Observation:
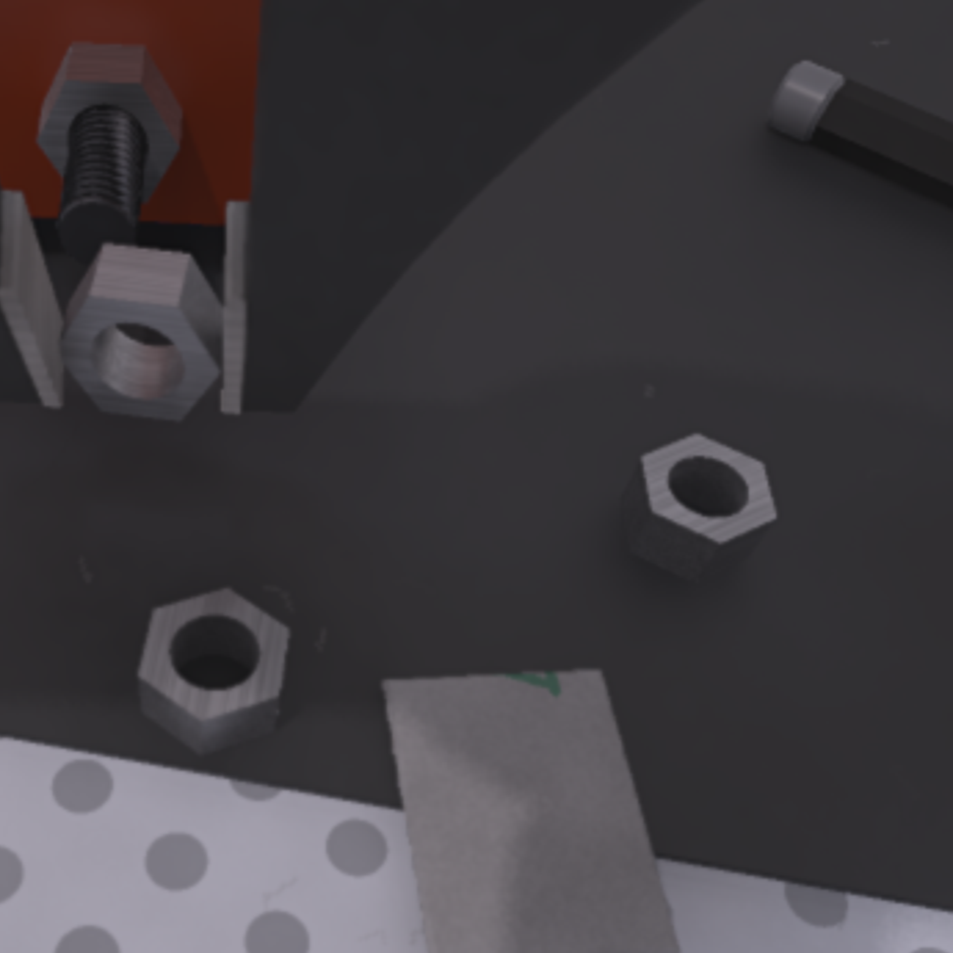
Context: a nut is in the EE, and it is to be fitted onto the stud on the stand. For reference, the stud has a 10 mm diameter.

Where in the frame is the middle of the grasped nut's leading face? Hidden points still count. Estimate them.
[150, 309]
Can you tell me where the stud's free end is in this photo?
[97, 236]
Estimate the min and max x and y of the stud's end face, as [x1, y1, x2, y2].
[57, 200, 136, 270]
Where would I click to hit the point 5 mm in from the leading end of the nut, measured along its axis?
[142, 339]
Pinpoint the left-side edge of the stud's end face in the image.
[57, 229]
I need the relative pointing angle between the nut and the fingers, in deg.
65.1 deg
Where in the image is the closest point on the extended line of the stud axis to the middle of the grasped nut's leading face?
[86, 321]
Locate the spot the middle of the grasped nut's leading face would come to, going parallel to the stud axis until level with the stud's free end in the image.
[157, 223]
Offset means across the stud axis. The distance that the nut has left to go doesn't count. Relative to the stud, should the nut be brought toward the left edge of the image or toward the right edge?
It should be brought toward the left edge.
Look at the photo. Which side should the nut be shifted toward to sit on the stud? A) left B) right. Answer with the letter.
A
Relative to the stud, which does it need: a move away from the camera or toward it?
away
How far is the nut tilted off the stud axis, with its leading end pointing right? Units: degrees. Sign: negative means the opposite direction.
6.7
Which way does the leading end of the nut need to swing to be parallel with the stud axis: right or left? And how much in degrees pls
left, 6.7 deg
